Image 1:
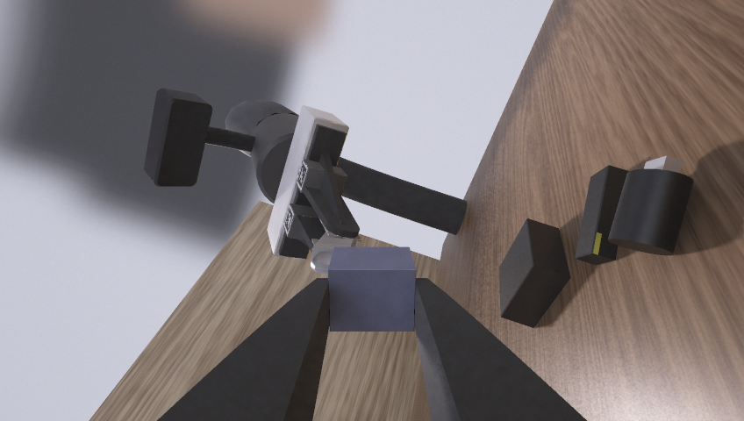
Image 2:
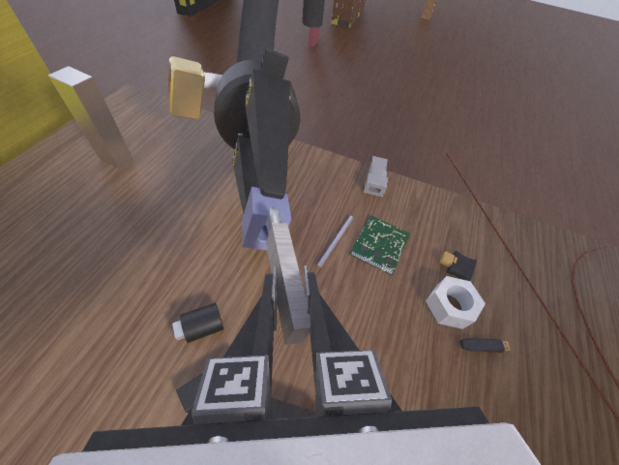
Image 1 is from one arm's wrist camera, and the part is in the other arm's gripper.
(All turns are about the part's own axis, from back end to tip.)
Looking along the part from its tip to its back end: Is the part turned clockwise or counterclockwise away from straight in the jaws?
Counterclockwise
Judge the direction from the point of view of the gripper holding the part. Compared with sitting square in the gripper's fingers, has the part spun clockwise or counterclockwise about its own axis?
Clockwise
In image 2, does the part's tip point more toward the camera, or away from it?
Away
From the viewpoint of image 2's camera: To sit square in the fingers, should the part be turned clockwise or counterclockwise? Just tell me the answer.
Counterclockwise
